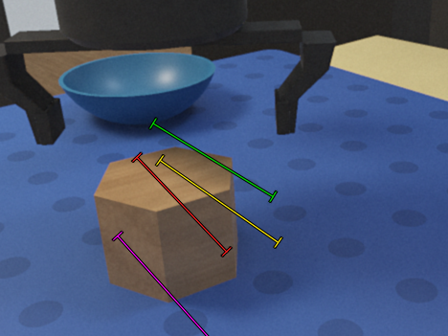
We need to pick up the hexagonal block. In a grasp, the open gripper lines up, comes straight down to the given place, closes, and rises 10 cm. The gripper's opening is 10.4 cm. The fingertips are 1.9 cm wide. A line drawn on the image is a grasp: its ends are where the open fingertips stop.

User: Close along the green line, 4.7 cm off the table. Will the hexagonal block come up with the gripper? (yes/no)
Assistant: no
